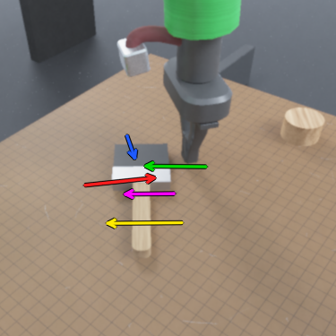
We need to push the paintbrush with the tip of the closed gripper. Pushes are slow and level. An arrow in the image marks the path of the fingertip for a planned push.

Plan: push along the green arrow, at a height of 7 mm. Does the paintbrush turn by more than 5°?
Yes.
